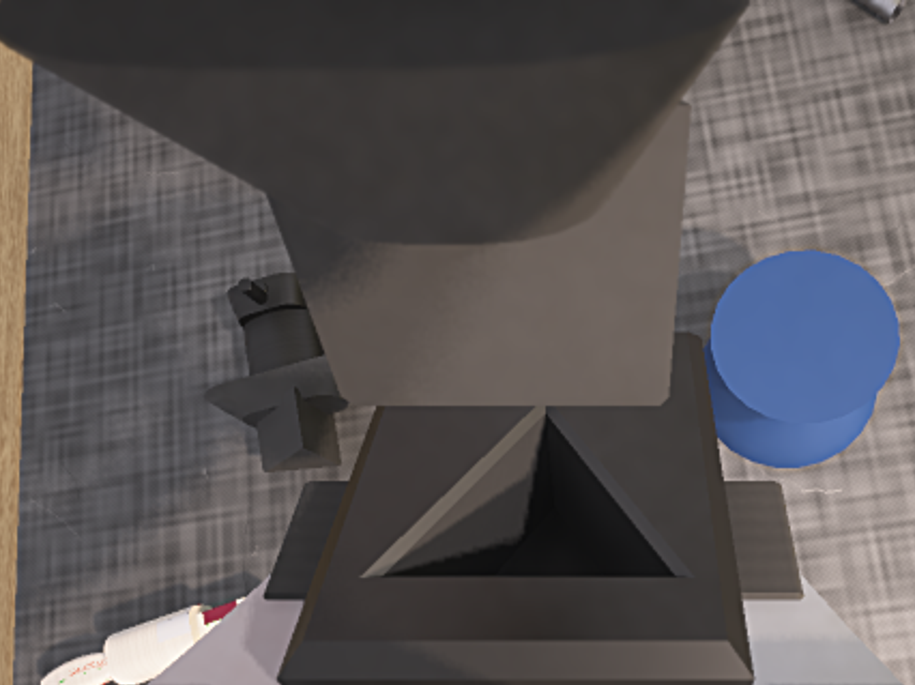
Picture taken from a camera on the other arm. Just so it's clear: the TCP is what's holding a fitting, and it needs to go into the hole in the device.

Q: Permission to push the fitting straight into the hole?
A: Yes. It's lined up and straight, so push it straight in.
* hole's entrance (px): [534, 506]
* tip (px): [515, 354]
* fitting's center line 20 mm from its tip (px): [480, 77]
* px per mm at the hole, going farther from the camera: 7.1
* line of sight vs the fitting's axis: 55.7 deg
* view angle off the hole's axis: 43.1 deg
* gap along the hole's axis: 19 mm
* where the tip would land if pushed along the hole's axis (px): [534, 506]
